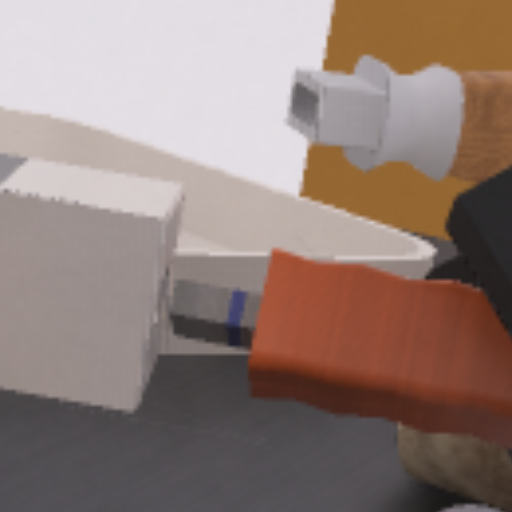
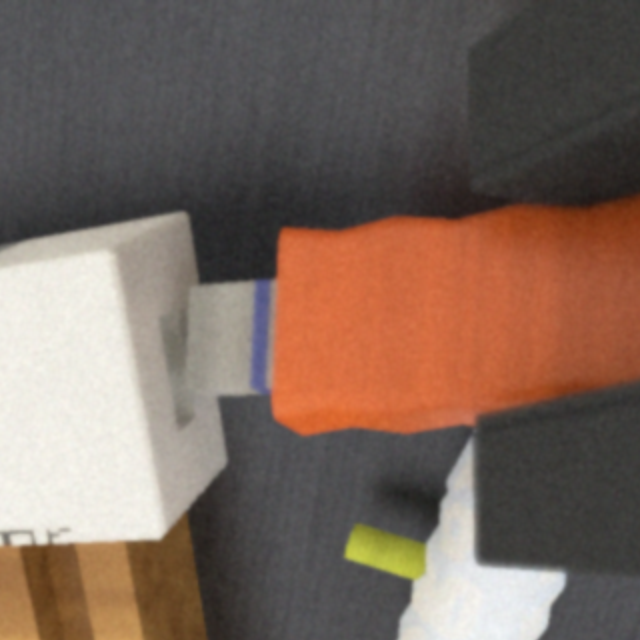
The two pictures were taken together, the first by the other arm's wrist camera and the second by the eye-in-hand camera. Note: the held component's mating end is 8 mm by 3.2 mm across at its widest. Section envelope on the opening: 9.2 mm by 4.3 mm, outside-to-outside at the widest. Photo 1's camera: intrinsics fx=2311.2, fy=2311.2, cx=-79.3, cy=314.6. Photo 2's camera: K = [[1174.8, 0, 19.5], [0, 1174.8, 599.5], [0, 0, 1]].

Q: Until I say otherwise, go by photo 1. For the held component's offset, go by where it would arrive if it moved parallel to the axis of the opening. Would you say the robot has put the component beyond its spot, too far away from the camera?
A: Yes

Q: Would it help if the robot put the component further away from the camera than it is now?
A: No

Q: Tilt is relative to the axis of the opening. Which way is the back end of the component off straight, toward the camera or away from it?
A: Toward the camera, by 4°.

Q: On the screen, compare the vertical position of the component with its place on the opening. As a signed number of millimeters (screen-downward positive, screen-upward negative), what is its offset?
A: +1.0 mm

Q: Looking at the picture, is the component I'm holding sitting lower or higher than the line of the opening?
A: lower

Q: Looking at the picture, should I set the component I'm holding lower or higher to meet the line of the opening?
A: higher
